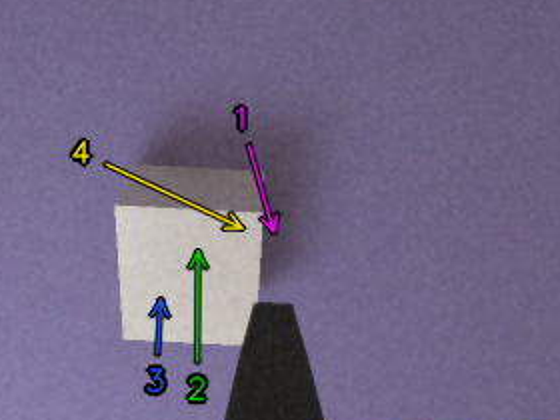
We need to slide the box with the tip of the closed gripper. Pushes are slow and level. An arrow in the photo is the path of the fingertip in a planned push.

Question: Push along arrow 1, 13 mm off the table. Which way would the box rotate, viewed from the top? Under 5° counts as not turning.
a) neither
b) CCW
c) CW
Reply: c
